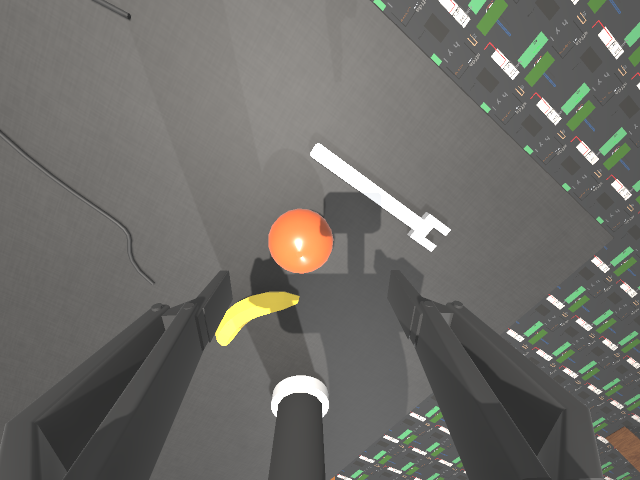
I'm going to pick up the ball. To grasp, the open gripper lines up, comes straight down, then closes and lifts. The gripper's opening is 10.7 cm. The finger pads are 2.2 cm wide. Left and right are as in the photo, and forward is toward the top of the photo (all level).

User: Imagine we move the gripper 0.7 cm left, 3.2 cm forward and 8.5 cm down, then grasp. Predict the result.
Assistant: A finger catches its edge, and pushes it aside.
